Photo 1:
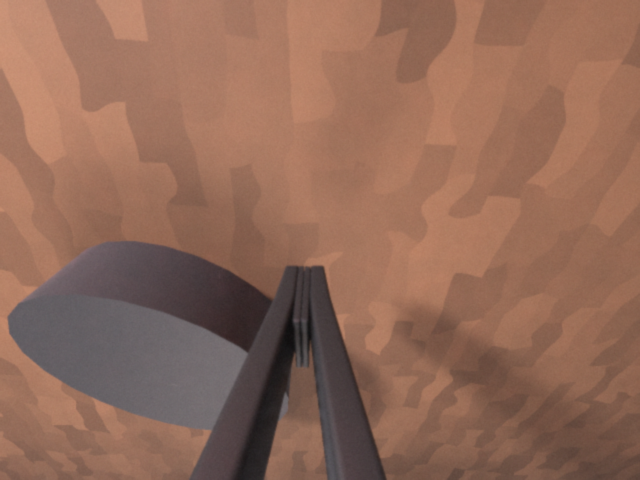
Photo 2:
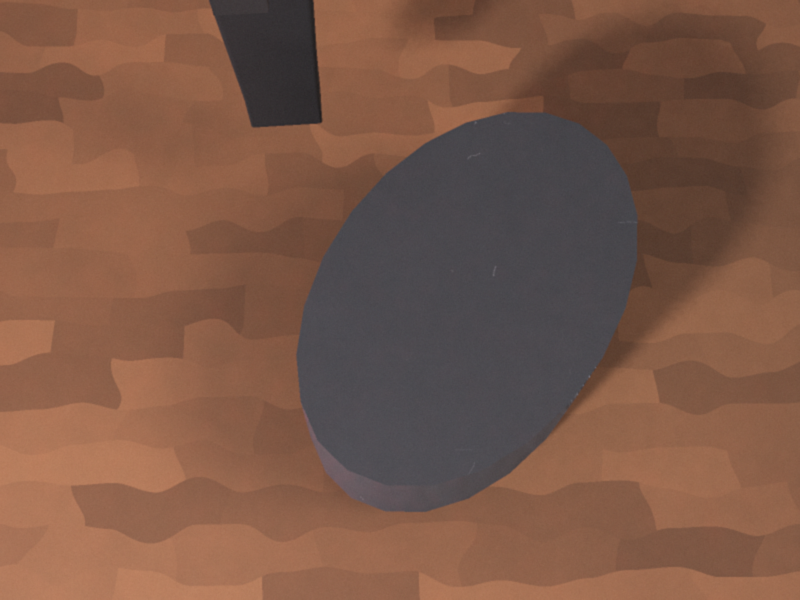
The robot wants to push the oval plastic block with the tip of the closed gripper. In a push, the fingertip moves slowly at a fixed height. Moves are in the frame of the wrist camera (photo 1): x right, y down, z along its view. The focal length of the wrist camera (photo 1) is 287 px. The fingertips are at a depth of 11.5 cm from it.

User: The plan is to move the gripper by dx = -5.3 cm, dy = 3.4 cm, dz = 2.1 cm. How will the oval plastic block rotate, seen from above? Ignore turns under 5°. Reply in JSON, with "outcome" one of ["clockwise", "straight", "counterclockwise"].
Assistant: {"outcome": "straight"}

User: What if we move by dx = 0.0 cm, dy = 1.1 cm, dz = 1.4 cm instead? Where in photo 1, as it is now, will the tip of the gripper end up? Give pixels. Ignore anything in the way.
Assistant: (307, 308)

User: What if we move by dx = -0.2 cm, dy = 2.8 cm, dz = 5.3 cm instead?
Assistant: (307, 321)

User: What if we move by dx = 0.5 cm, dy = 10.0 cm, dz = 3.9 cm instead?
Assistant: (318, 463)

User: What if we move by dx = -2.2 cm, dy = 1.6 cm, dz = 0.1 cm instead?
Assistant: (252, 328)

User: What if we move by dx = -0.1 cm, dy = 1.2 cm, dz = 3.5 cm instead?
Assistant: (307, 300)

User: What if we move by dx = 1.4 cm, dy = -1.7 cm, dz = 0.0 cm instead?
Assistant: (339, 245)
